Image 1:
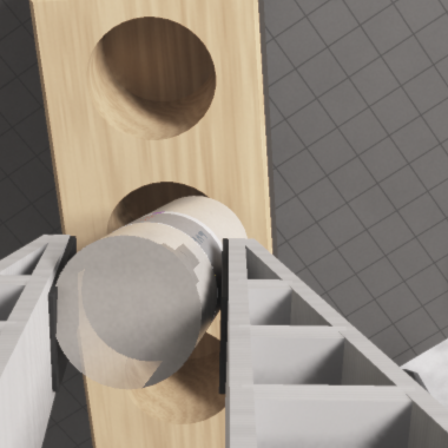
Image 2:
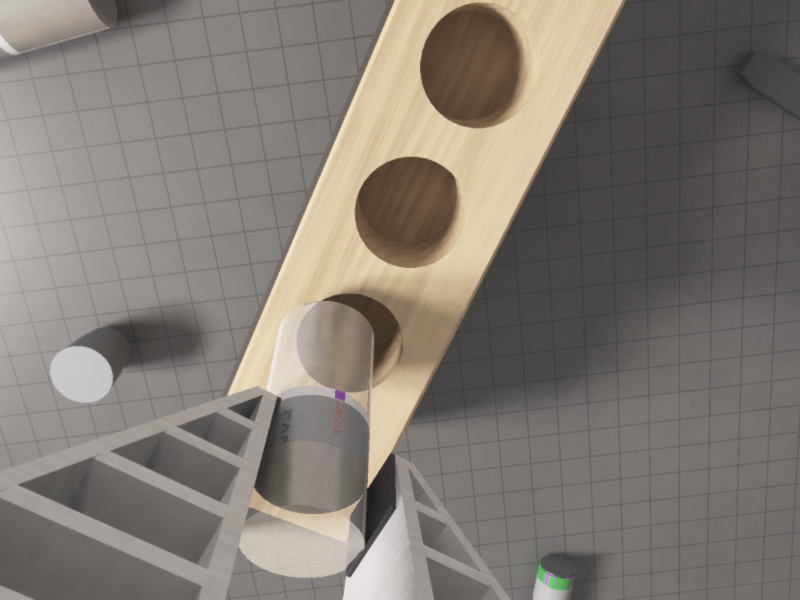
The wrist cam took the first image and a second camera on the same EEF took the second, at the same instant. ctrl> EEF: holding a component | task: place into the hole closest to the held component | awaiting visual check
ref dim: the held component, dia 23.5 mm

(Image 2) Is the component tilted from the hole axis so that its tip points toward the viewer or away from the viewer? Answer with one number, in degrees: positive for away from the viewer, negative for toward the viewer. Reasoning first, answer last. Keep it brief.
Tip at (326, 335)
50 mm back along its center line: (305, 505)
If it were straight, that would be at (306, 432)
The difference has a component of 81.3 px away from the viewer
At about 4.66 px/mm, that's 81.3 / 4.66 = 17.4 mm
Its tail end leans asin(17.4 / 50) = 20° that way, so its tip points toward the viewer
Answer: -20

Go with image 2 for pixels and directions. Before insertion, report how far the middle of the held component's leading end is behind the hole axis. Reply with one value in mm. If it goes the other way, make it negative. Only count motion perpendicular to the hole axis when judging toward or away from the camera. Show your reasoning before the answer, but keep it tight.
Image 2: tip at (326, 335), hole at (349, 344)
Image 1: tip at (196, 248), hole at (167, 237)
Let g be the gap along the axis, d the offset away from image 2's camera, and s the offset to the right in image 2
s ≈ -6.0 mm
In image 2 it looks -1.5 mm out along the axis: 0.37 g + 0.93 d + 0.04 s = -1.5
In image 1 it looks 1.6 mm out along the axis: 0.47 g - 0.79 d + 0.4 s = 1.6
Solving: g = 3.7 mm, d = -2.8 mm
Answer: -2.8
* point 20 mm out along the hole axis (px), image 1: (160, 283)
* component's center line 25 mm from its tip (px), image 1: (172, 270)
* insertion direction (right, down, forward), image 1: [-0.02, -0.31, 0.95]
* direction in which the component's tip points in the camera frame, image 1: [0.12, 0.01, 0.99]
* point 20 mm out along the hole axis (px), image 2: (345, 376)
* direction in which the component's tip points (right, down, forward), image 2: [0.00, -0.63, 0.78]
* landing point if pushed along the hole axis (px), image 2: (328, 329)
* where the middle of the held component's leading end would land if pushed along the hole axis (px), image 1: (197, 240)

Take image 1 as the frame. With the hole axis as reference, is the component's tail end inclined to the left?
yes

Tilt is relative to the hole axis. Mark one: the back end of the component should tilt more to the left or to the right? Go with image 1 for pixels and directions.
right

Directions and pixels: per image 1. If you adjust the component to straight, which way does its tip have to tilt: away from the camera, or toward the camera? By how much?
Toward the camera, 18 degrees
